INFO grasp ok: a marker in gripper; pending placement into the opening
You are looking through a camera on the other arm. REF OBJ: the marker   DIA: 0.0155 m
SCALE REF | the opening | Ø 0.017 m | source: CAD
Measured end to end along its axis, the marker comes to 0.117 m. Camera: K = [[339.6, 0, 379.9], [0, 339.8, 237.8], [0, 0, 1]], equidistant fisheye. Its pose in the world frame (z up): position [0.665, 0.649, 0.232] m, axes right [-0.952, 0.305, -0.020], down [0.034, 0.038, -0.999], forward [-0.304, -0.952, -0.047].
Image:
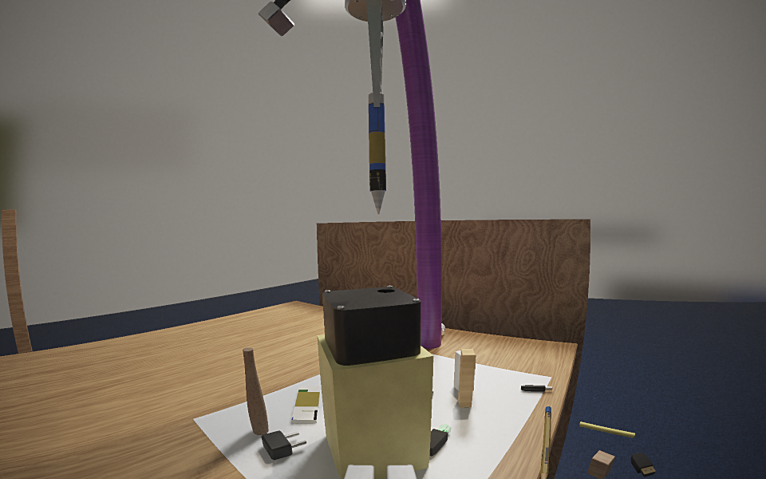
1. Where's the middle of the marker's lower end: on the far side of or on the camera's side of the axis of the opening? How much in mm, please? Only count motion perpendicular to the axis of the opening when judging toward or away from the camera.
Can't tell exactly from this view: probably between 7.0 mm to the camera's side and 12.0 mm to the far side. I'd look again from closer, or from another side.
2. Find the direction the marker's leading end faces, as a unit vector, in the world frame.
[0.00, 0.00, -1.00]
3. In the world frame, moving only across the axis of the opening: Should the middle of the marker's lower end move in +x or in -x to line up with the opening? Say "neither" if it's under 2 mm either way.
-x
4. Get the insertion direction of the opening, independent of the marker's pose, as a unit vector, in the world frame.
[0.00, 0.00, -1.00]
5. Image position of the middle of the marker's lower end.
(378, 214)
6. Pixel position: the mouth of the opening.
(385, 290)
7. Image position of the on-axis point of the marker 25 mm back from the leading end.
(377, 187)
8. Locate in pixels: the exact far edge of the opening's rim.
(385, 289)
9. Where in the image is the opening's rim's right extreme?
(394, 290)
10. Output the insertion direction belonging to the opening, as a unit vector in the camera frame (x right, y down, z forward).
[0.02, 1.00, 0.05]
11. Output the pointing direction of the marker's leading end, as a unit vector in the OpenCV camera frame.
[0.02, 1.00, 0.05]
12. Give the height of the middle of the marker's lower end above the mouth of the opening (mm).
72.1
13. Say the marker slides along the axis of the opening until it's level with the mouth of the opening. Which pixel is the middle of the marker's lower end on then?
(380, 291)
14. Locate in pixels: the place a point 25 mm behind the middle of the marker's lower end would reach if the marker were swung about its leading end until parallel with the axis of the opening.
(377, 187)
